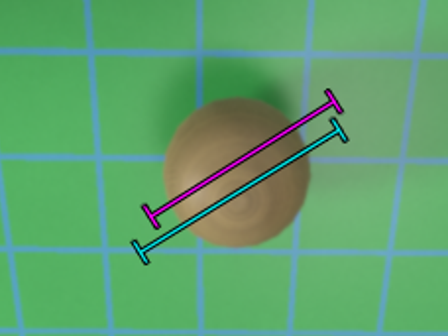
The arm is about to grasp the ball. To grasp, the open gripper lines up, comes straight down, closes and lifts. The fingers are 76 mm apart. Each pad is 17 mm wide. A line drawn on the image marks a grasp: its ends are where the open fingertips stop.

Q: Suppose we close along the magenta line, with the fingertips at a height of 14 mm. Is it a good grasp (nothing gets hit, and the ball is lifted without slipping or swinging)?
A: Yes.
